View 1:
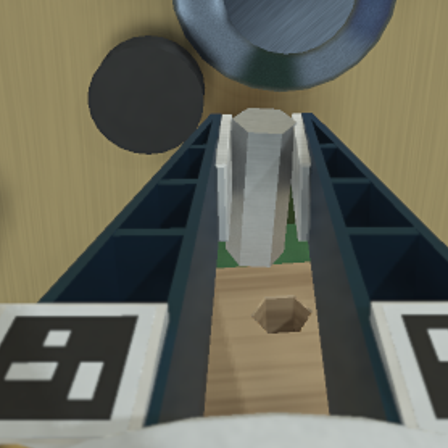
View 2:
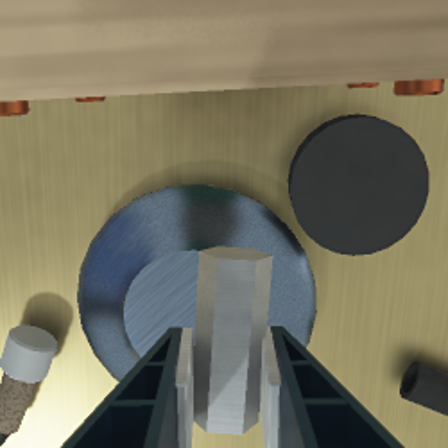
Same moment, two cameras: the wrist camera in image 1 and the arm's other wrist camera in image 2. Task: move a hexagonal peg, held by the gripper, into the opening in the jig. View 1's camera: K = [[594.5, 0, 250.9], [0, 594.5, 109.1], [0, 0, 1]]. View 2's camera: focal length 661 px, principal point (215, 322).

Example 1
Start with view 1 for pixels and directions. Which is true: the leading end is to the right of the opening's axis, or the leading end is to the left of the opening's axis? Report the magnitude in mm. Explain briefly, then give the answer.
Leading end at (254, 249), opening at (281, 313)
Gap along the axis ≈ 30.0 mm
Pushed straight in, it lands at (260, 347)
Its miss has a component of 23.1 px left
Scale that way ≈ 3.7 px/mm
Offset = 23.1 / 3.7 = 6.2 mm
So: 6.2 mm left
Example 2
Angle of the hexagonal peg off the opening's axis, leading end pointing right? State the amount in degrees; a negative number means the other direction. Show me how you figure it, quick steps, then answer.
Leading end at (254, 249)
30 mm back along its center line: (263, 140)
If it were straight, that would be at (248, 136)
The difference has a component of 14.8 px right
At about 4.49 px/mm, that's 14.8 / 4.49 = 3.3 mm
Its back end leans asin(3.3 / 30) = 6° that way, so its leading end points left
So: -6
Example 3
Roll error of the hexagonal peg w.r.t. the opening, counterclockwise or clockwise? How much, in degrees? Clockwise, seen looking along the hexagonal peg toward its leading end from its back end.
3° clockwise
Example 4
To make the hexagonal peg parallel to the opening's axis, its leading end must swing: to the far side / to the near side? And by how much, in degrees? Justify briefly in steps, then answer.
If it were straight, the hexagonal peg would be seen about 56° from end-on
It's seen about 52° from end-on
Its back end leans 56 - 52 = 4° to the near side, so its leading end points to the far side
So: 4° to the near side
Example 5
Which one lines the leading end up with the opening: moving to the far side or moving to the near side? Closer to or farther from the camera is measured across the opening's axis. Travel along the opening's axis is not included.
Far side
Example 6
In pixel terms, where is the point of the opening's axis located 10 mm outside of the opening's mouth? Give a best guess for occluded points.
(280, 284)
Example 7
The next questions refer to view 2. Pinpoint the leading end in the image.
(236, 253)
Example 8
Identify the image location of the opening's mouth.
(196, 87)
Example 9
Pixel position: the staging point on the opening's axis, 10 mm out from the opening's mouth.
(199, 140)
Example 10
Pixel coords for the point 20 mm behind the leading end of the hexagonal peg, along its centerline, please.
(229, 352)
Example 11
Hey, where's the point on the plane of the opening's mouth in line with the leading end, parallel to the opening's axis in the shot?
(229, 86)
